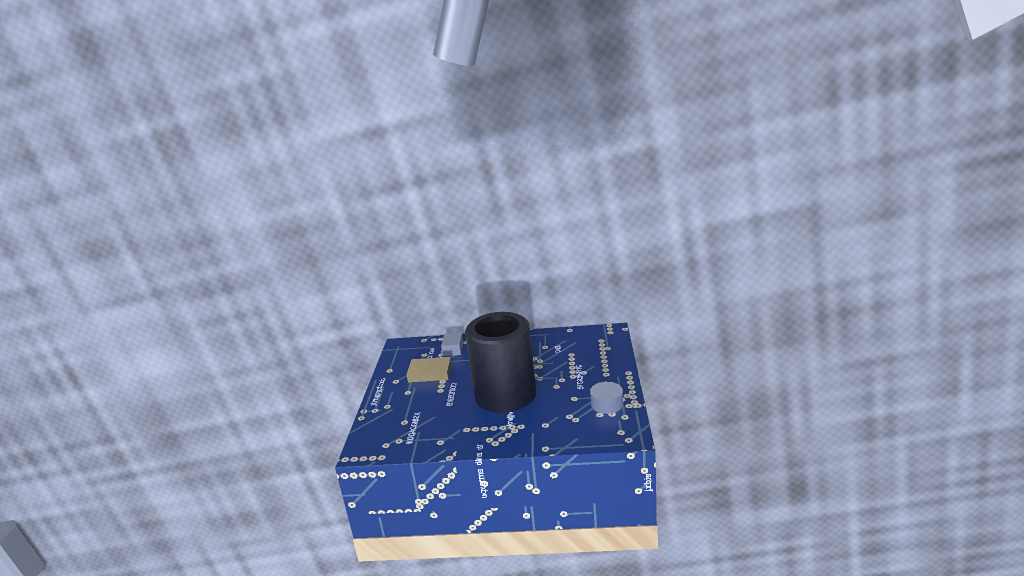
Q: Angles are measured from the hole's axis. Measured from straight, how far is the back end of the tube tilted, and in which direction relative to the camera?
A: 3°, toward the camera
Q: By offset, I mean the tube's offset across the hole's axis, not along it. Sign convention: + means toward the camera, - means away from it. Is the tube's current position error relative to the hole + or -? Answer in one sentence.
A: The error is -.
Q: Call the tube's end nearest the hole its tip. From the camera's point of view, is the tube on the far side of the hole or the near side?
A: The far side
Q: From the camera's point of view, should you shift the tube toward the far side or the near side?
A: The near side
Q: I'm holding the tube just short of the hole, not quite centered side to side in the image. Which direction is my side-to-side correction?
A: Rightward.
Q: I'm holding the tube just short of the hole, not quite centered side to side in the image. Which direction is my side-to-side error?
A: Leftward.
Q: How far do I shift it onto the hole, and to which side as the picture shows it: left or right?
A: 1.5 mm to the right
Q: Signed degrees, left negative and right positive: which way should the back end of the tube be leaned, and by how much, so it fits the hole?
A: -20°
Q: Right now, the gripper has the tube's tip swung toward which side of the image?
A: Left
